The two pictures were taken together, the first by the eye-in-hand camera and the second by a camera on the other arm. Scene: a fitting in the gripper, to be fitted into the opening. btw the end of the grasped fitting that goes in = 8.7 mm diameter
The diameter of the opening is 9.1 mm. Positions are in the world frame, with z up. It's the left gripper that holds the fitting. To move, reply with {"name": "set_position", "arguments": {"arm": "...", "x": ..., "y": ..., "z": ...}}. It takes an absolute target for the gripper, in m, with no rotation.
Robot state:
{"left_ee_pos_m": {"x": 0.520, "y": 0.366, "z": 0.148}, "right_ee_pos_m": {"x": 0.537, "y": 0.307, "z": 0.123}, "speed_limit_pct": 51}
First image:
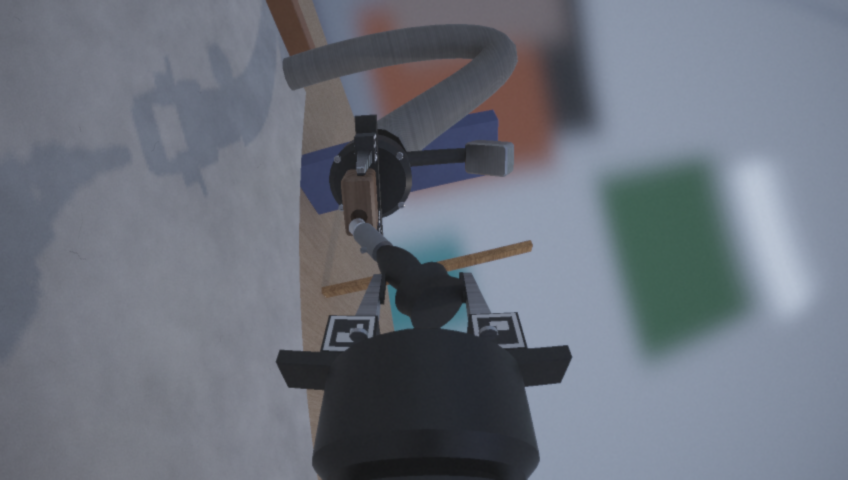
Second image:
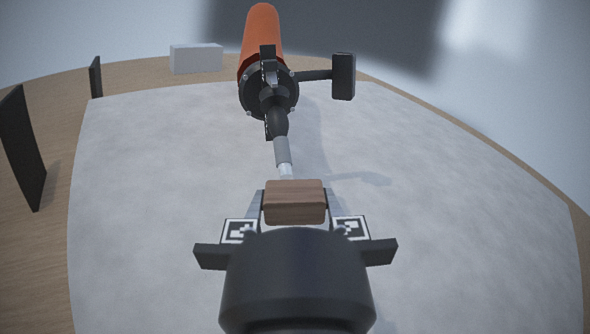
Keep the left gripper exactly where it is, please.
{"name": "set_position", "arguments": {"arm": "left", "x": 0.520, "y": 0.366, "z": 0.148}}
